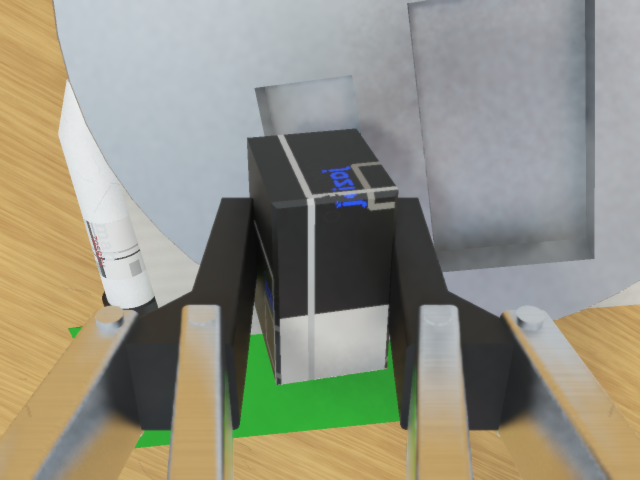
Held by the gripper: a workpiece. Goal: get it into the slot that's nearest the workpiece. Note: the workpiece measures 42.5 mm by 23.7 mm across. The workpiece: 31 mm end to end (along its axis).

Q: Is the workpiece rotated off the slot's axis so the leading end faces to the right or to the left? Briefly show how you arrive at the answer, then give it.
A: Leading end at (302, 218)
30 mm back along its center line: (333, 292)
If it were straight, that would be at (283, 290)
The difference has a component of 49.2 px to the right
At about 5.16 px/mm, that's 49.2 / 5.16 = 9.5 mm
Its back end leans asin(9.5 / 30) = 18° that way, so its leading end points to the left
Final answer: left

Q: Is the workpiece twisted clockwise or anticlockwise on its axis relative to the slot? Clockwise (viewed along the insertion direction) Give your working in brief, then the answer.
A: Across its leading end, its midline runs from (254, 223) to (348, 213)
Matched to the slot, that would run from (255, 230) to (348, 206)
So it's rolled about 10° clockwise
Final answer: clockwise

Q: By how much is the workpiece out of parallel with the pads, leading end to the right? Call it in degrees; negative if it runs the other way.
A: -13

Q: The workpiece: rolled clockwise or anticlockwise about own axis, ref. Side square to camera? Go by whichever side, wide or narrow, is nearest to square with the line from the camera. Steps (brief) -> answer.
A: Across its leading end, its midline runs from (254, 223) to (348, 213)
Square to the camera, that would run from (257, 237) to (346, 199)
So it's rolled about 20° clockwise
Final answer: clockwise
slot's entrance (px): (317, 161)
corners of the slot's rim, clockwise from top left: (254, 87), (352, 75), (375, 230), (286, 238)
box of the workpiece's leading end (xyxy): [250, 130, 351, 298]
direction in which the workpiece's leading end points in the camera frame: [-0.23, -0.50, 0.84]
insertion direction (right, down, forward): [0.10, -0.49, 0.87]
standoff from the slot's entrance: 31.2 mm
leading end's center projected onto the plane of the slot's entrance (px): (316, 163)
